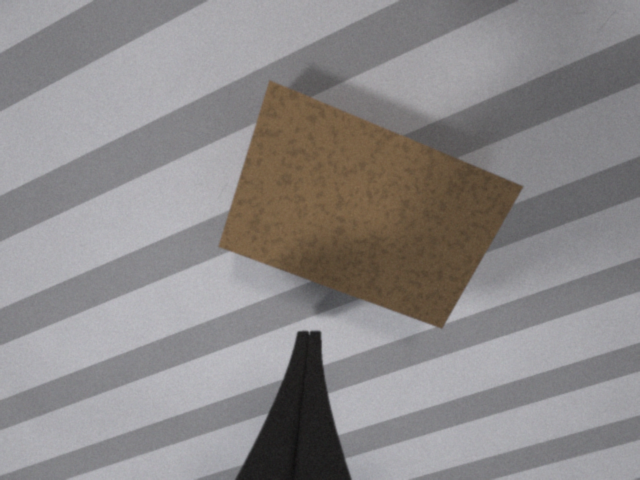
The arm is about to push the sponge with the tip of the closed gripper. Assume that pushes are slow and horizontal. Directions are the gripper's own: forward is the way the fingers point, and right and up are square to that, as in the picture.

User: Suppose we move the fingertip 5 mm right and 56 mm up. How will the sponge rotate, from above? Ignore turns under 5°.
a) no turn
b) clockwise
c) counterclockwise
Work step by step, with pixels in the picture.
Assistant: The push goes from [309, 335] to [317, 211].
In the picture, it goes mostly up.
The center of mass is at [361, 211].
The push's line passes left of the center of mass.
Pushing up, left of the center of mass, turns it clockwise.
Answer: b

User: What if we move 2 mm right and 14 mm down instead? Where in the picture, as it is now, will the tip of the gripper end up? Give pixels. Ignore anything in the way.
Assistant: [314, 362]

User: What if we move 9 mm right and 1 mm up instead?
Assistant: [330, 334]

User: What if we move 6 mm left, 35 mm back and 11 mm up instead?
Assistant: [284, 368]

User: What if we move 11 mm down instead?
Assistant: [310, 357]

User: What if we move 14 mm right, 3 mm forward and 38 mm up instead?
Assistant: [338, 251]
